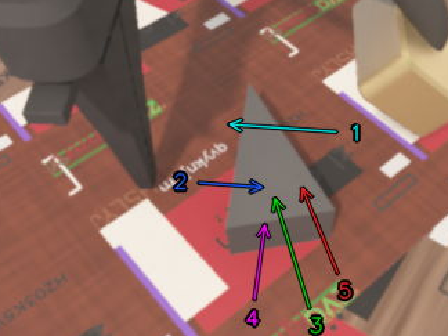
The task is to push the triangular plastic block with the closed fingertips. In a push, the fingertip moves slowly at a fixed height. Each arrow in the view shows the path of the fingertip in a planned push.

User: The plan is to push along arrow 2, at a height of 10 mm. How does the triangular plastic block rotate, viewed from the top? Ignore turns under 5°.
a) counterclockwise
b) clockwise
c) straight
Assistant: c
